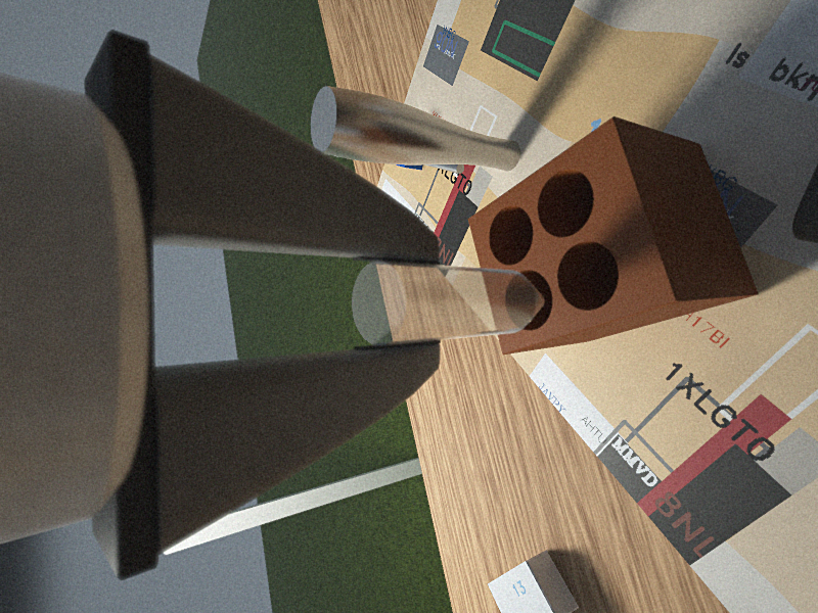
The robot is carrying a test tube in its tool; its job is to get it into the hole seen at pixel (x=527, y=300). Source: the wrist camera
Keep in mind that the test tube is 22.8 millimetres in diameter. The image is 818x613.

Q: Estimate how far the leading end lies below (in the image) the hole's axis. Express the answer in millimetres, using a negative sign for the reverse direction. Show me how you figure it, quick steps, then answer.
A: Leading end at (538, 301), hole at (527, 300)
Gap along the axis ≈ 6.7 mm
Pushed straight in, it lands at (549, 300)
Its miss has a component of 1.6 px down in the image
Scale that way ≈ 2.45 px/mm
Offset = 1.6 / 2.45 = 0.7 mm
So: +0.7
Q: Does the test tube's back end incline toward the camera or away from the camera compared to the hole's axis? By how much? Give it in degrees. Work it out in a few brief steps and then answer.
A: If it were straight, the test tube would be seen about 40° from end-on
It's seen about 31° from end-on
Its back end leans 40 - 31 = 9° toward the camera, so its leading end points away from the camera
So: 9° toward
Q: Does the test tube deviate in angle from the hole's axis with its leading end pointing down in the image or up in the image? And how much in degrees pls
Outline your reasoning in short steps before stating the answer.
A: Leading end at (538, 301)
50 mm back along its center line: (453, 302)
If it were straight, that would be at (436, 307)
The difference has a component of 4.5 px up in the image
At about 3.11 px/mm, that's 4.5 / 3.11 = 1.4 mm
Its back end leans asin(1.4 / 50) = 2° that way, so its leading end points down in the image
So: 2° down
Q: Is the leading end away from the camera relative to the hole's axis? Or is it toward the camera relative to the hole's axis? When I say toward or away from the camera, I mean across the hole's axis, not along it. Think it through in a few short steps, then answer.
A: Leading end at (538, 301), hole at (527, 300)
Gap along the axis ≈ 6.7 mm
Pushed straight in, it lands at (549, 300)
Its miss has a component of 21.5 px toward the camera
Scale that way ≈ 1.96 px/mm
Offset = 21.5 / 1.96 = 11.0 mm
So: Toward
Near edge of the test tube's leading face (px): (544, 300)
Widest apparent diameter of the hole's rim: 61 px
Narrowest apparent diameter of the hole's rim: 47 px
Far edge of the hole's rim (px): (505, 301)
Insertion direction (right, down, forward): [0.82, -0.05, 0.57]
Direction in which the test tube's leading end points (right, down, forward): [0.73, -0.01, 0.69]
